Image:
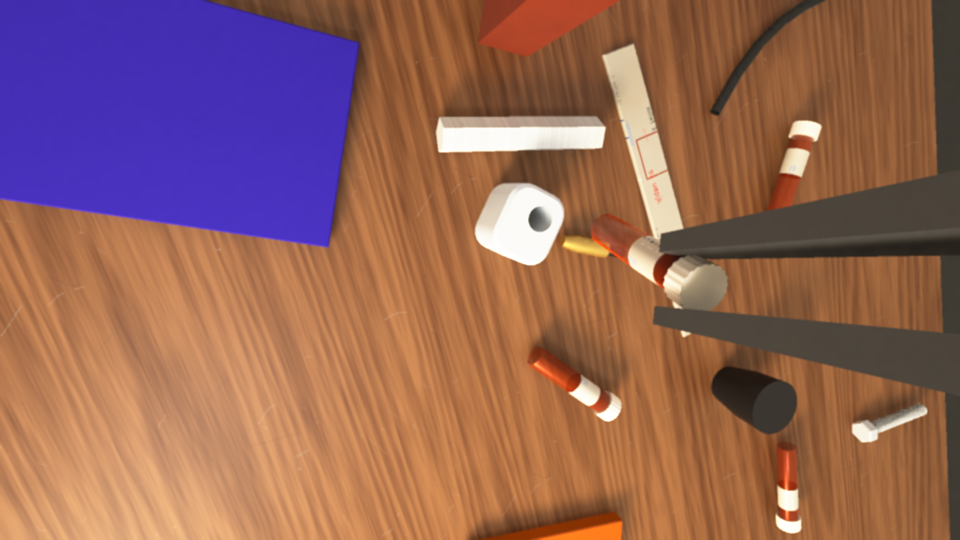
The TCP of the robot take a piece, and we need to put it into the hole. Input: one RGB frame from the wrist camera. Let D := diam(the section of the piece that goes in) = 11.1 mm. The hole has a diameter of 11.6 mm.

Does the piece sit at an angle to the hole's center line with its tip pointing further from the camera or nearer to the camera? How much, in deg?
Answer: 2° further
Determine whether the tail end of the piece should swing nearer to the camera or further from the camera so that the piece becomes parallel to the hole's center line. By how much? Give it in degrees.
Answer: 2° further
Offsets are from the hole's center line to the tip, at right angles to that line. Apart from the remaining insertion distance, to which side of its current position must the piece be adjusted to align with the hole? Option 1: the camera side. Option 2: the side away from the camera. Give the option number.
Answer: 1
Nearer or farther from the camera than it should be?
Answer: farther
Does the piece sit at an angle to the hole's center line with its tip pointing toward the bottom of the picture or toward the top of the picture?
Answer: up
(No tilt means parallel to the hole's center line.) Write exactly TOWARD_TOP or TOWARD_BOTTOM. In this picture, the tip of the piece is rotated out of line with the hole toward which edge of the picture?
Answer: TOWARD_TOP
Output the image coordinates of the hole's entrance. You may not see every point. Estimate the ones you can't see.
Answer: x=540, y=219
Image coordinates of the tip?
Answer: x=604, y=228
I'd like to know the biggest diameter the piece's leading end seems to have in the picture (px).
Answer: 29
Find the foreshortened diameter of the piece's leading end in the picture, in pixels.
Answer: 24
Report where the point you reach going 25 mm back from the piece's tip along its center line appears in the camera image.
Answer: x=640, y=250
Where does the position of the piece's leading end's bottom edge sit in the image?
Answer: x=600, y=241
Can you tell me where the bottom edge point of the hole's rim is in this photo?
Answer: x=538, y=232
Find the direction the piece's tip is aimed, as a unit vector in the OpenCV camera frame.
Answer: [-0.23, -0.35, 0.91]
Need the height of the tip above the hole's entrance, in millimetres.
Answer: 44
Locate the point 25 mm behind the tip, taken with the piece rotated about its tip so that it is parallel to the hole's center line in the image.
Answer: x=646, y=235
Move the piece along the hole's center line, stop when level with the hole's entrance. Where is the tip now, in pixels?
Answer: x=550, y=220
